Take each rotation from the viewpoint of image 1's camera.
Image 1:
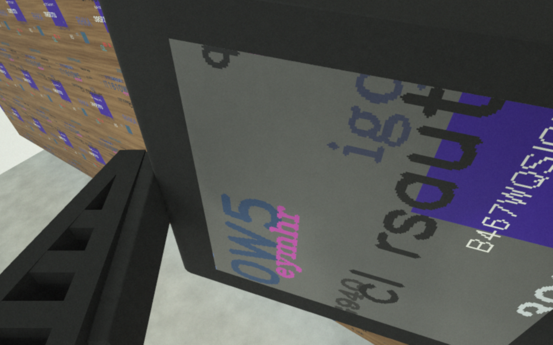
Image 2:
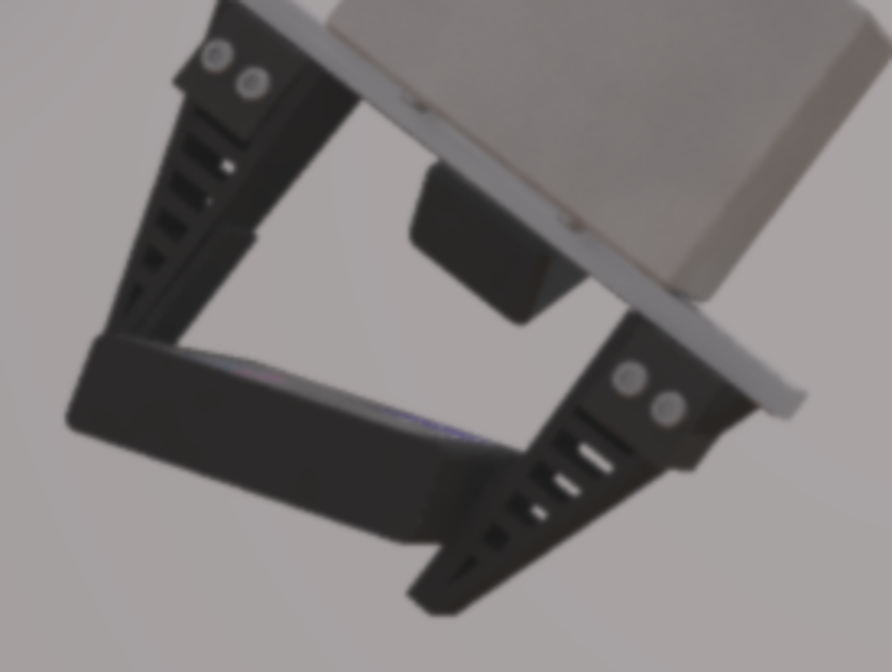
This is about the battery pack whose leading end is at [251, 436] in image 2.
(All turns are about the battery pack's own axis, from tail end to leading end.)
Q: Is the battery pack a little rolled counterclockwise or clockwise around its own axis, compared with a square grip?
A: Clockwise
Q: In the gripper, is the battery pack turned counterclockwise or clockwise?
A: Clockwise
